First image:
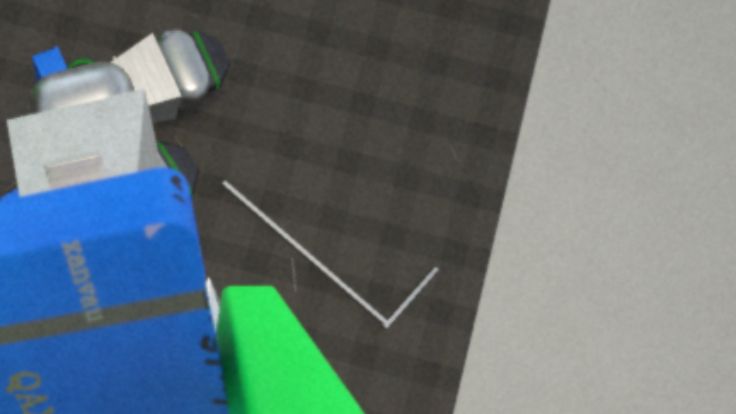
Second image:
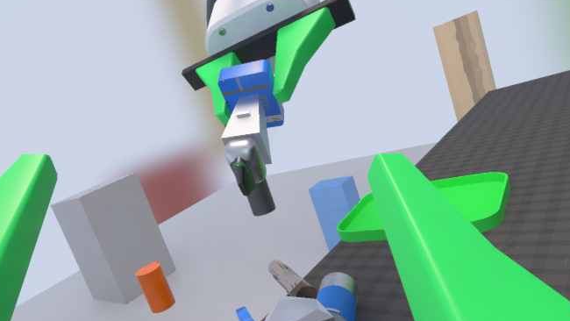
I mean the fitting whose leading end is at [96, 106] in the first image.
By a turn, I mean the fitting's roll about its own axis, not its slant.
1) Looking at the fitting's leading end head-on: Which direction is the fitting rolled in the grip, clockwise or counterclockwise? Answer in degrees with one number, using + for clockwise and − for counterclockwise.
14
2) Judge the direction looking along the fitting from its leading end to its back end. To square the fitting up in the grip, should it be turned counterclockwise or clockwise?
counterclockwise
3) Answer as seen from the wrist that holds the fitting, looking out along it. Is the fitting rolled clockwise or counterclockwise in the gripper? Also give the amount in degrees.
counterclockwise, 14 degrees
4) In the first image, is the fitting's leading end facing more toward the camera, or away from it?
away
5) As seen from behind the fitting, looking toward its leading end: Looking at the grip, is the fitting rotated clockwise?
no
